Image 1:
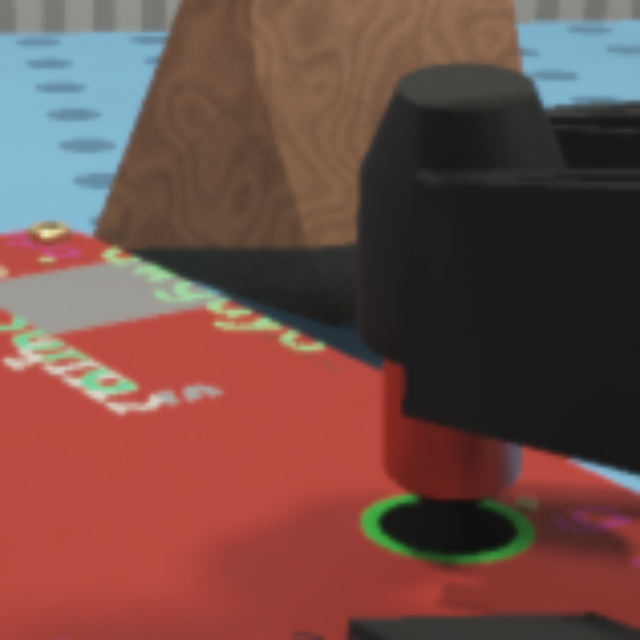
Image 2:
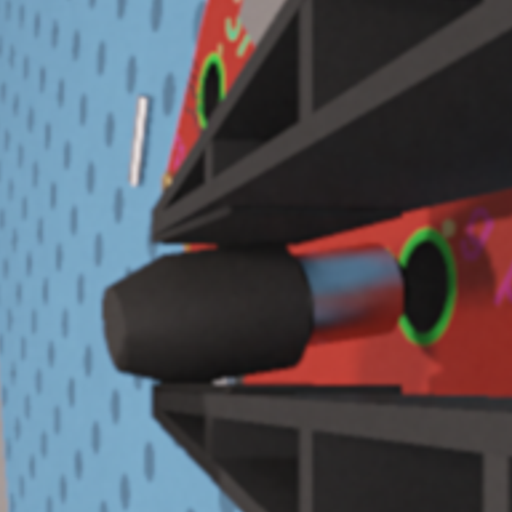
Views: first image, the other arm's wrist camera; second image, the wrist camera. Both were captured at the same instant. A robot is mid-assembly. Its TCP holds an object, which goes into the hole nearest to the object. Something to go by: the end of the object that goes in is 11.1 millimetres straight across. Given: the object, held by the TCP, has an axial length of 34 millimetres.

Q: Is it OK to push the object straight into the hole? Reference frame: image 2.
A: No. Tilt the object's tail end 9° toward the top of the picture, pivoting on its tip. Then push it straight in.
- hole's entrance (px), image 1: (447, 526)
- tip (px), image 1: (450, 481)
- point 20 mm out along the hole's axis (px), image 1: (461, 295)
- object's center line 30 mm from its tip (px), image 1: (463, 138)
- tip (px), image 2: (392, 286)
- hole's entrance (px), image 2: (424, 287)
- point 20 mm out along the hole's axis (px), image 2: (263, 285)
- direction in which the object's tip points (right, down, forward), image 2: [0.98, -0.15, 0.13]
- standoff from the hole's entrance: 4.1 mm
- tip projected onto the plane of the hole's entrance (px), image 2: (424, 286)
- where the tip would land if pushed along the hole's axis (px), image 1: (447, 526)
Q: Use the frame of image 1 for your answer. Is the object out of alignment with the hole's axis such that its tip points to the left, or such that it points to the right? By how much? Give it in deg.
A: right, 1°
